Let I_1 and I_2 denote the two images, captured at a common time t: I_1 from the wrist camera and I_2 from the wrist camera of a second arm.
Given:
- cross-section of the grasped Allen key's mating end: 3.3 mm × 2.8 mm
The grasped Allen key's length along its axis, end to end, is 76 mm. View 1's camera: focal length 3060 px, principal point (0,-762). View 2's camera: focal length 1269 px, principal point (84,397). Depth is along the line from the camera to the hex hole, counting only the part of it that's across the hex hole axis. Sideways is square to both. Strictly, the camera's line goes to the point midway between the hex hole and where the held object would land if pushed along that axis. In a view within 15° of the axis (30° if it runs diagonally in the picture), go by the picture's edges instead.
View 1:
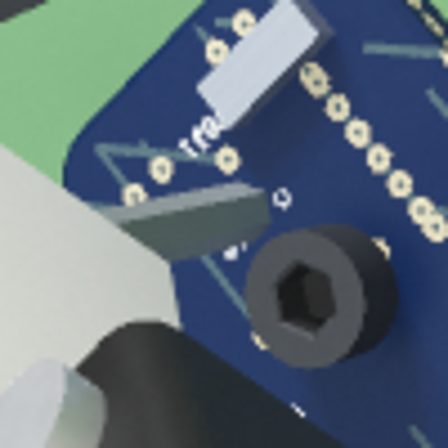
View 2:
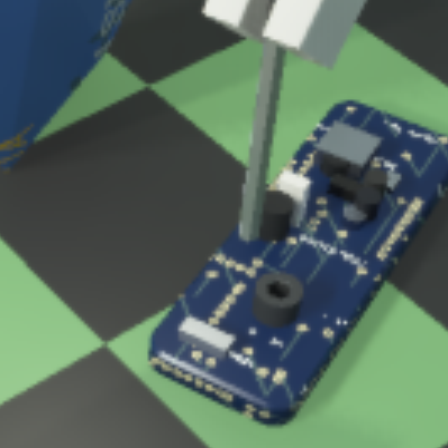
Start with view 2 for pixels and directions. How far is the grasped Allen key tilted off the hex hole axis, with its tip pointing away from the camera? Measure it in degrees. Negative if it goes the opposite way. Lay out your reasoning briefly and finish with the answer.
If it were straight, the grasped Allen key would be seen about 46° from end-on
It's seen about 47° from end-on
Its rear end leans 47 - 46 = 1° away from the camera, so its tip points towards the camera
So: -1
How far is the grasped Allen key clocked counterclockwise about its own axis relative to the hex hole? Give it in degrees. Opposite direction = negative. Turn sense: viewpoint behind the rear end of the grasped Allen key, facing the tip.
0
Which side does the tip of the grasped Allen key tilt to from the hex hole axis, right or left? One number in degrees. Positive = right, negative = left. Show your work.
Tip at (248,235)
30 mm back along its center line: (271,69)
If it were straight, that would be at (274,74)
The difference has a component of 4.0 px left
At about 7.63 px/mm, that's 4.0 / 7.63 = 0.5 mm
Its rear end leans asin(0.5 / 30) = 1° that way, so its tip points right
So: +1
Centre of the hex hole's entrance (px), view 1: (304,299)
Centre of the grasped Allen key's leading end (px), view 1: (246,212)
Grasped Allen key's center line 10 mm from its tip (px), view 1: (169,229)
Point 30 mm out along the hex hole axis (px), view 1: (51,367)
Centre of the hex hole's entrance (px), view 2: (279,289)
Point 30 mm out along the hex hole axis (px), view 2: (308,143)
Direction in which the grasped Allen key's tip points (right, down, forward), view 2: [0.00, 0.64, 0.77]
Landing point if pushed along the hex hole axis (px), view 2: (239,287)
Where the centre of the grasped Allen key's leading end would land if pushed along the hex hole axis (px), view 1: (332,194)
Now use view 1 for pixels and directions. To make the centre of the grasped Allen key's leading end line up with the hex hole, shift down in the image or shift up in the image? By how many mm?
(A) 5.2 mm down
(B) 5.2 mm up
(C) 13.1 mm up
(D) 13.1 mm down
A
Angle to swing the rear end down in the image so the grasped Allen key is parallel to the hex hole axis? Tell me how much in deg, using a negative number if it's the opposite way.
0
